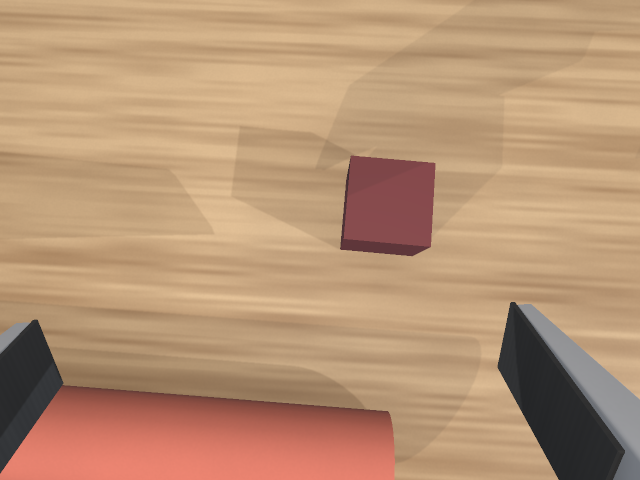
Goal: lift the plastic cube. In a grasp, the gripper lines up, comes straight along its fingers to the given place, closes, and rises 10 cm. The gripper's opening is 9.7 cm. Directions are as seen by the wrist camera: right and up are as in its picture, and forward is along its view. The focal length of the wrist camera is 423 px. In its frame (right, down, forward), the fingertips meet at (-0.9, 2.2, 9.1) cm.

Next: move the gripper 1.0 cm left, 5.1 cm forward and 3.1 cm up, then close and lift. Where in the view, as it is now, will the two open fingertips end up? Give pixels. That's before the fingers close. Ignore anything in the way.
(118, 219) and (408, 208)

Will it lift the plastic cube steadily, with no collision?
No.

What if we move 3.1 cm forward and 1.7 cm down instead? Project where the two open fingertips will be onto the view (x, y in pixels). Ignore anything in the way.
(119, 381) and (456, 369)
